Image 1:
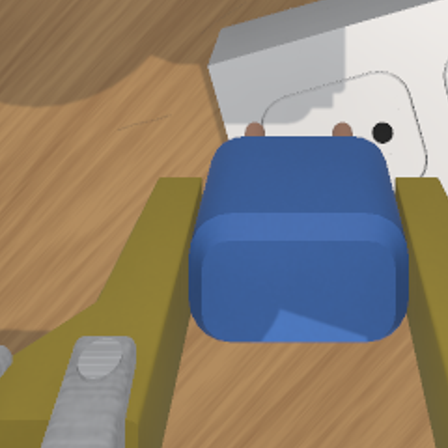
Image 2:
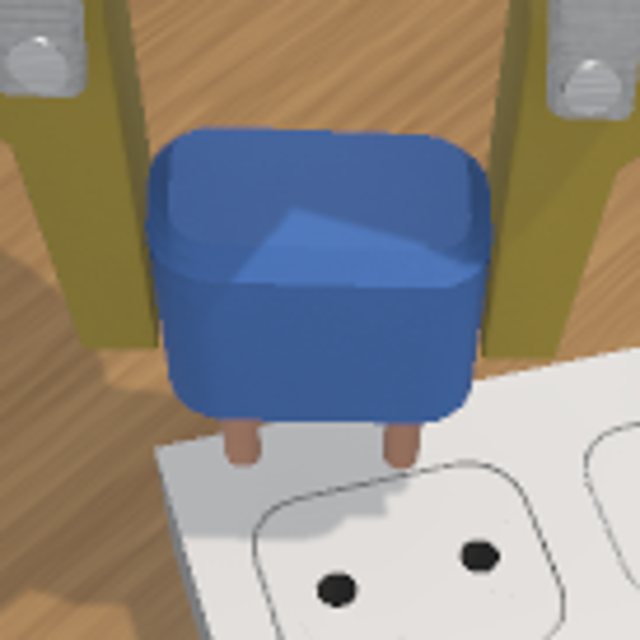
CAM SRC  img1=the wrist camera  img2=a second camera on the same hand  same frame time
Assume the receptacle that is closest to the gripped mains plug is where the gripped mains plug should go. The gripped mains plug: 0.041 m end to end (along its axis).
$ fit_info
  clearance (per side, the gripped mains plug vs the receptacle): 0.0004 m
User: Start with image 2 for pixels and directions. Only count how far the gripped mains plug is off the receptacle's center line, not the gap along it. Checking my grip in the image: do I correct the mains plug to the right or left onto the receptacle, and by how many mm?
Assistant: Right, 11.3 mm
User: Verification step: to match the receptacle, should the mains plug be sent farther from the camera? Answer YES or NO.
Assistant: NO
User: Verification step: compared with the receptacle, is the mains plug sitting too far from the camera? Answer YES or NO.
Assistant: YES
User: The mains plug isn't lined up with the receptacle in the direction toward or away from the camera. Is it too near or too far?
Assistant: Too far
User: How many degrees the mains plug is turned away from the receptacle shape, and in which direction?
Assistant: 16° clockwise
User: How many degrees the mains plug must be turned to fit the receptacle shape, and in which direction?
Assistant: 16° counterclockwise
